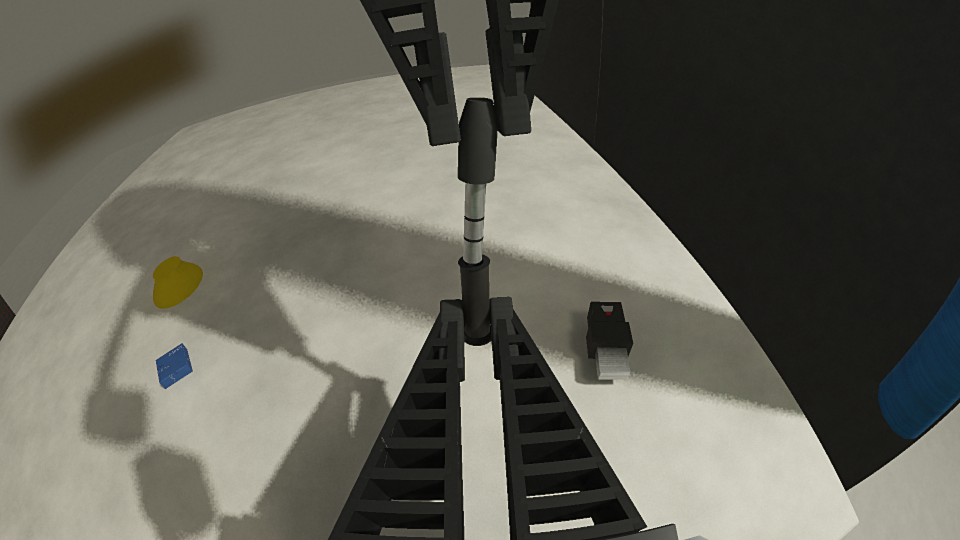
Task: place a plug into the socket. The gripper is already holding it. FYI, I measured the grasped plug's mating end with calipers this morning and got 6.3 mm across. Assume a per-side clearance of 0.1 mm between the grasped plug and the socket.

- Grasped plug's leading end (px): (472, 260)
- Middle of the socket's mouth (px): (474, 261)
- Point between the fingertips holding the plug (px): (479, 136)
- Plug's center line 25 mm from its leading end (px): (475, 192)
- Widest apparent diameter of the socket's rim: 19 px
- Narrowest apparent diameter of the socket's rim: 10 px
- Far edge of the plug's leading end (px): (472, 257)
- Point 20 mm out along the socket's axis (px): (471, 208)
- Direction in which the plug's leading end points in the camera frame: [-0.04, 0.81, 0.58]
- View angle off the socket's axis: 58°
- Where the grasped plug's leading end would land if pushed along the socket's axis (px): (472, 264)
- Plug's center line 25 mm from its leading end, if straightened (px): (468, 191)
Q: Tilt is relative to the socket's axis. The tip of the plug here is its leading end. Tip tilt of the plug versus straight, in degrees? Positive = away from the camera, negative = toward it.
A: +2°
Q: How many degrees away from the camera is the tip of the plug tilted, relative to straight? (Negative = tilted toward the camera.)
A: 2°
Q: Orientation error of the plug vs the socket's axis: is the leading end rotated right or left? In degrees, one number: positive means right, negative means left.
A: -4
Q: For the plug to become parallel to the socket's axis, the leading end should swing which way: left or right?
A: Right
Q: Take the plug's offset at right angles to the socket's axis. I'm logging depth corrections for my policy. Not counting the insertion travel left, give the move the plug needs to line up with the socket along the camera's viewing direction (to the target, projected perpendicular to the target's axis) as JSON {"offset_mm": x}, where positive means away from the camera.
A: {"offset_mm": 1.9}
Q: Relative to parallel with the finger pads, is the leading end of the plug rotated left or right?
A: Left
